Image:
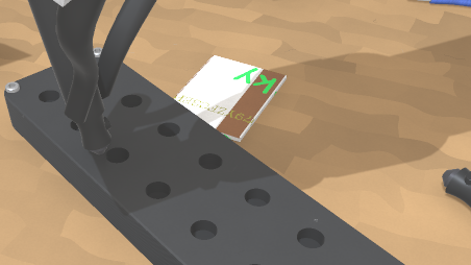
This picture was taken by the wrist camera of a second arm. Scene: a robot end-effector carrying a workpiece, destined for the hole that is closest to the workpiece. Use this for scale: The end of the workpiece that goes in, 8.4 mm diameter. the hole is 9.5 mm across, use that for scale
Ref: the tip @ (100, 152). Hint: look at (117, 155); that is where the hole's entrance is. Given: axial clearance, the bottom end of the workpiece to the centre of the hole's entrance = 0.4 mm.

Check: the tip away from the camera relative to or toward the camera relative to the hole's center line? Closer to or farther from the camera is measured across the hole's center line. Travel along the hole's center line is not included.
away

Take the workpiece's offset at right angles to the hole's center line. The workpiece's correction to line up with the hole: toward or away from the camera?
Toward

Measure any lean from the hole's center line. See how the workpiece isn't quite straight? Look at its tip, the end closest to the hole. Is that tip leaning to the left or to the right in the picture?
Right

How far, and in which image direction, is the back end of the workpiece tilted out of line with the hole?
10° to the left

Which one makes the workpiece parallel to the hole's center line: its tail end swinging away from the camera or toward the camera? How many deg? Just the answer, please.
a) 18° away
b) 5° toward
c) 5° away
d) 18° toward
b

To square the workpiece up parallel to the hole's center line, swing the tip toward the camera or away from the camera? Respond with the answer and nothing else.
away
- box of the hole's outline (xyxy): [105, 147, 129, 163]
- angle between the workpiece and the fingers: 35°
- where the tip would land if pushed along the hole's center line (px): (100, 153)
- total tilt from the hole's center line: 11°
